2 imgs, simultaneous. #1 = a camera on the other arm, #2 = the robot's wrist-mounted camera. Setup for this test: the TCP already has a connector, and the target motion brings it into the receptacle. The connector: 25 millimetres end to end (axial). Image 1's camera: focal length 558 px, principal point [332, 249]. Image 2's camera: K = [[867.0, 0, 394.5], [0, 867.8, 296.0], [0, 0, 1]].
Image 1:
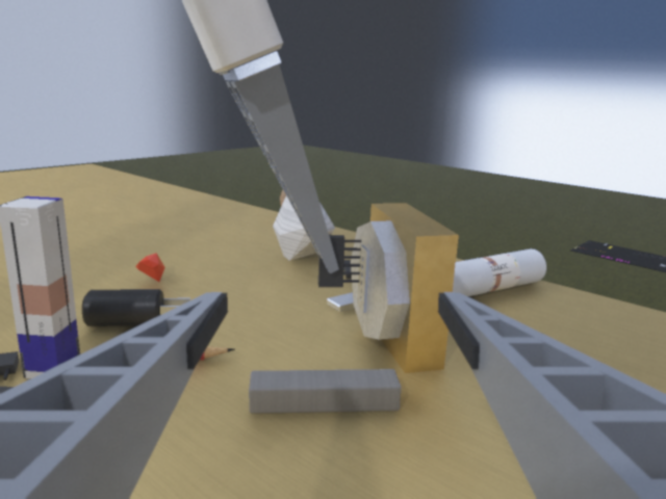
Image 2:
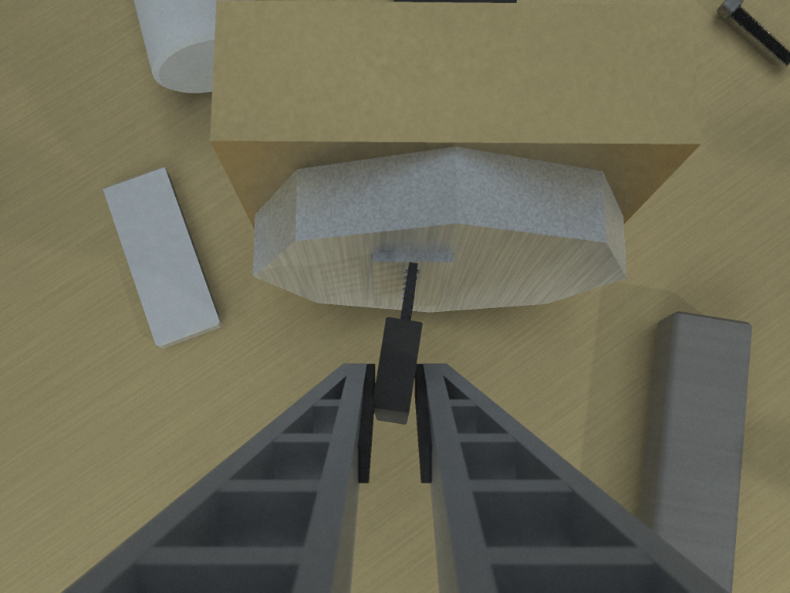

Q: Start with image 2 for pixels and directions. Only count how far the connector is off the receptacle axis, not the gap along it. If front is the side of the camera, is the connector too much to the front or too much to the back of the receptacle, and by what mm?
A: Too much to the front, 11.3 mm.

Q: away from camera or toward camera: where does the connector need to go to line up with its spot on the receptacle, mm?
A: away from camera, 11.3 mm

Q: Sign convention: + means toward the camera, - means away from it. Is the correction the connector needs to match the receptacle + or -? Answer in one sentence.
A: The correction is -.

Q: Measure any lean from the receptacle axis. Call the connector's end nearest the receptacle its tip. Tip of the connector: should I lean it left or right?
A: Left.

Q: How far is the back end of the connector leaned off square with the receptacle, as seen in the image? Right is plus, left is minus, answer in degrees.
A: -8.9°
